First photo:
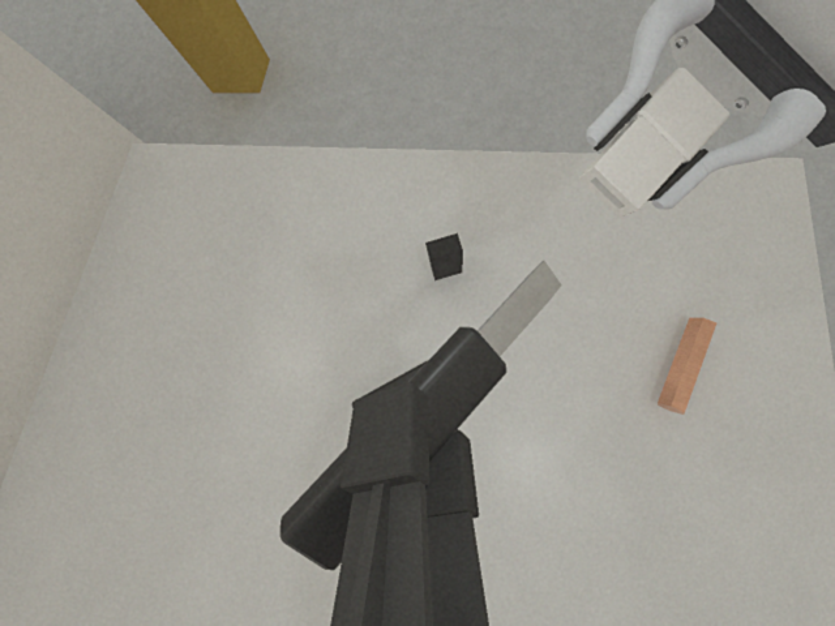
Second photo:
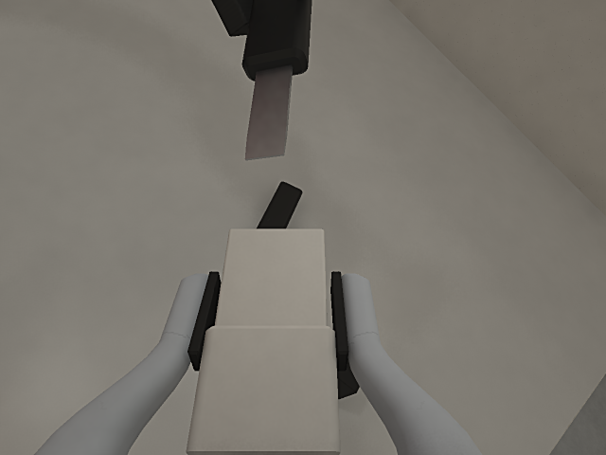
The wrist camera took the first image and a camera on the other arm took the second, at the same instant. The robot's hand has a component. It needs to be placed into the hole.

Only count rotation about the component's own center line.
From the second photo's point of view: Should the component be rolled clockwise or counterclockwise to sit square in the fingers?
counterclockwise

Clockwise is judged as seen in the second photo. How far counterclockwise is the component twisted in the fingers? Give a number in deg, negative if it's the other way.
-22

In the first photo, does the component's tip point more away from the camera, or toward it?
away

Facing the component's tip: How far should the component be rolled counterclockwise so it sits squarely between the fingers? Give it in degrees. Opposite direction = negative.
22
